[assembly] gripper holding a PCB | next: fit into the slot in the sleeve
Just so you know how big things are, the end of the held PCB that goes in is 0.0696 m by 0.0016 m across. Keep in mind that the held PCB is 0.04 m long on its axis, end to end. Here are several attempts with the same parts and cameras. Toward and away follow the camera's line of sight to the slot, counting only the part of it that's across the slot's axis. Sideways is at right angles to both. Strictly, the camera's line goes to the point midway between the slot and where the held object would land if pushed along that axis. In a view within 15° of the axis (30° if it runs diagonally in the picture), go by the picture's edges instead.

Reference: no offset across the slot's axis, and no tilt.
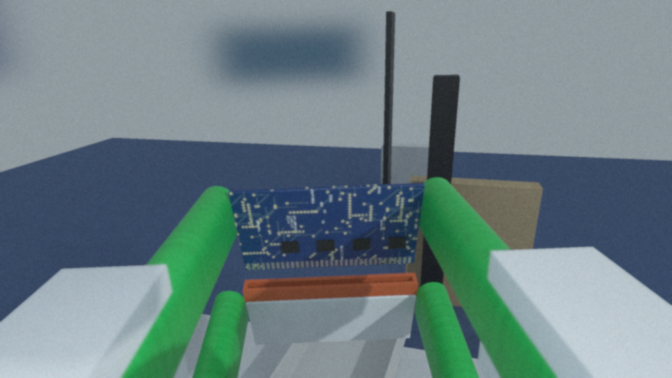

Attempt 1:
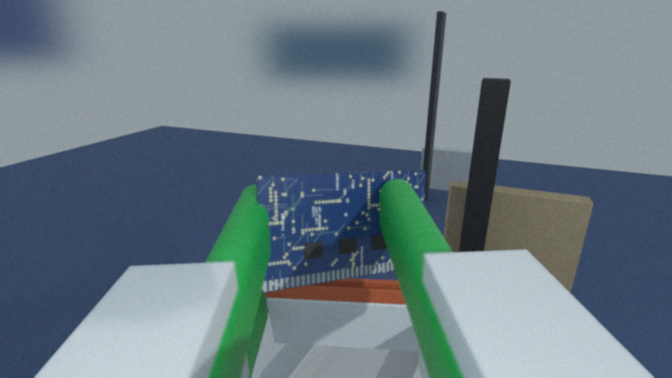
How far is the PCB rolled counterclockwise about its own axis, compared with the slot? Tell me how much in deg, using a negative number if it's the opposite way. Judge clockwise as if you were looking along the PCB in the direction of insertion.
+31
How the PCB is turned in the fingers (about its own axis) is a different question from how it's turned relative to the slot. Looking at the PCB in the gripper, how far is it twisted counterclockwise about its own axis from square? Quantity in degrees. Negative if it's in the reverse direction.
+25

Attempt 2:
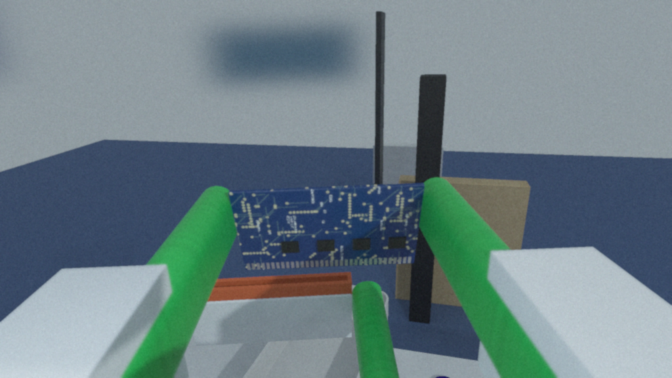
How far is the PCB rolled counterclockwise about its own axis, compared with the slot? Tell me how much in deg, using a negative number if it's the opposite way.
-1
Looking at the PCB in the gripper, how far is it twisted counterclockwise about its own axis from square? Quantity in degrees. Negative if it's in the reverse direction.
0

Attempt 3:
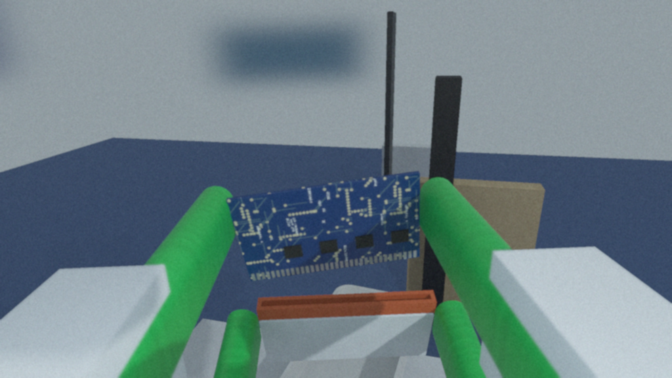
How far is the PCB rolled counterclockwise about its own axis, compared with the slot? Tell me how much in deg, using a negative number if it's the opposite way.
+3
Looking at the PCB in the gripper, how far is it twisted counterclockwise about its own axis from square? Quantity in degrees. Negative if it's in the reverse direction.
+3

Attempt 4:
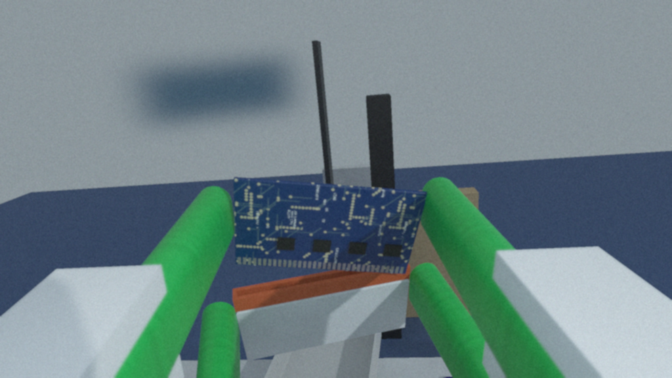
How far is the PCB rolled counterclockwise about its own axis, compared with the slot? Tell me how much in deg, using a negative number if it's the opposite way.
-11
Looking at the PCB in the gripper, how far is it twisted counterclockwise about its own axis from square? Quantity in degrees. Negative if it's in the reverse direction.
0

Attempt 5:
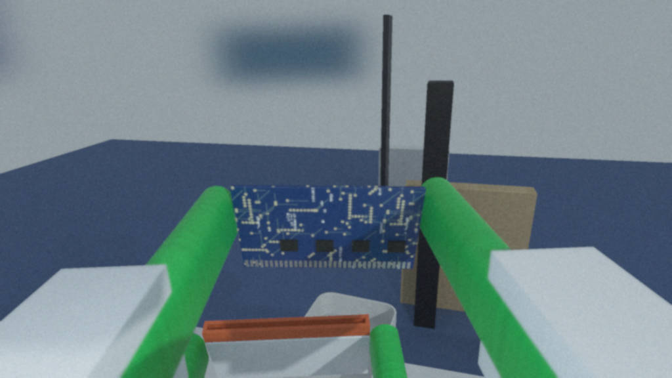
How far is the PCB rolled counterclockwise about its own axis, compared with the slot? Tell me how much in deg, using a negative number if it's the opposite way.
-3
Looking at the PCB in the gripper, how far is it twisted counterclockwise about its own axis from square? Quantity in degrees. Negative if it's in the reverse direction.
-3

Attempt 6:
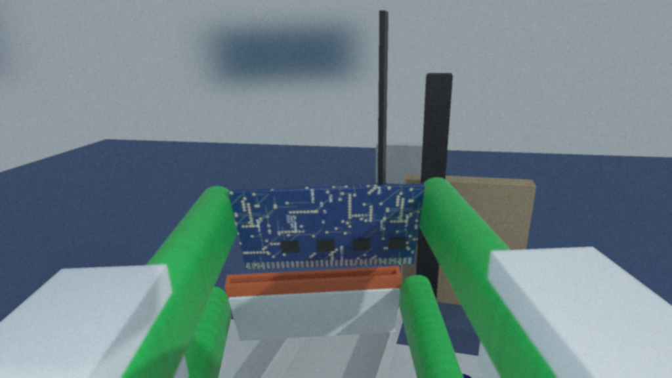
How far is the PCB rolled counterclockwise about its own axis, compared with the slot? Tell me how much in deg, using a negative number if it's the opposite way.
-1
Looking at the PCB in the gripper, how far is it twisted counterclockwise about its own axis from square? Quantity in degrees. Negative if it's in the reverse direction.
-1

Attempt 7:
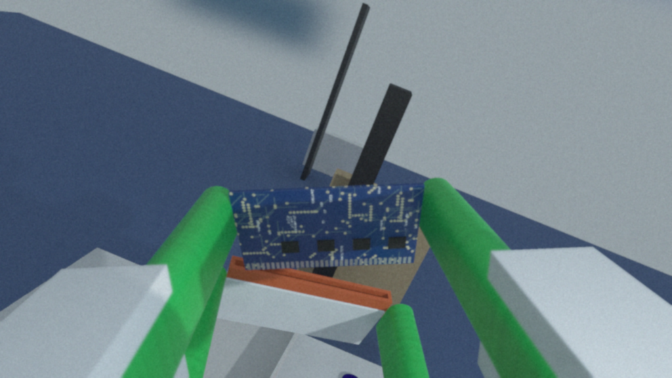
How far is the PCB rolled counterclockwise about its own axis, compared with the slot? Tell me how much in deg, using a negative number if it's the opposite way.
+1
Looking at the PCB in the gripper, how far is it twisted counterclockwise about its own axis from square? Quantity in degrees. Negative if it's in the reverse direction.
0
